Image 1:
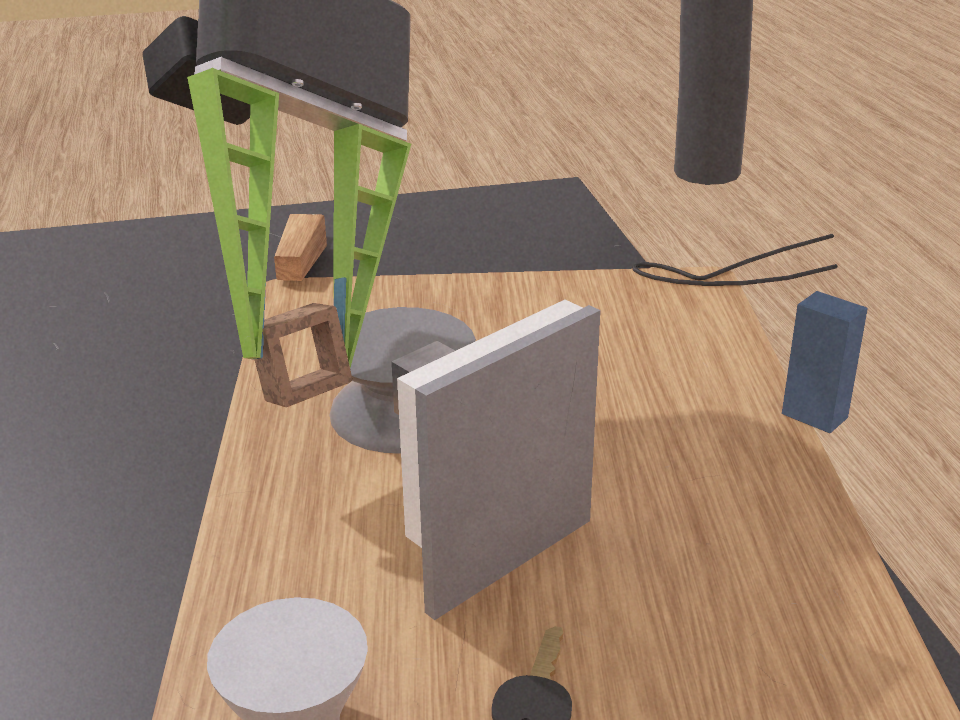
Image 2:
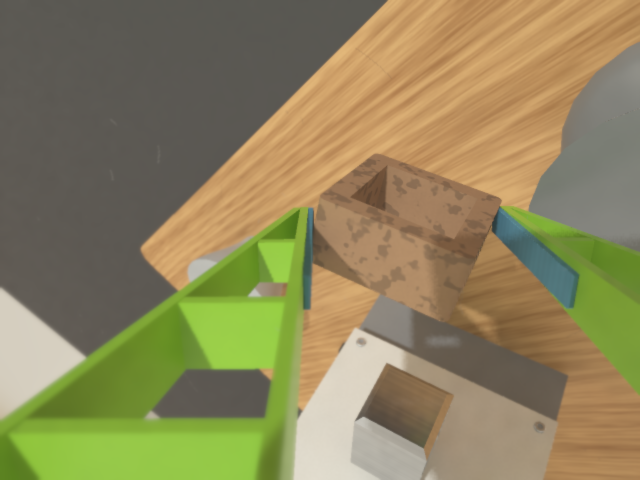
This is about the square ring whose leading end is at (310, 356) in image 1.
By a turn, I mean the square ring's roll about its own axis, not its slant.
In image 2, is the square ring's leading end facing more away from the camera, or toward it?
Away
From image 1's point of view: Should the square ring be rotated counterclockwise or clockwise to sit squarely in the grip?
Clockwise
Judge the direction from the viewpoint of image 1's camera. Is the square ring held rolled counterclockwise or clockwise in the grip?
Counterclockwise
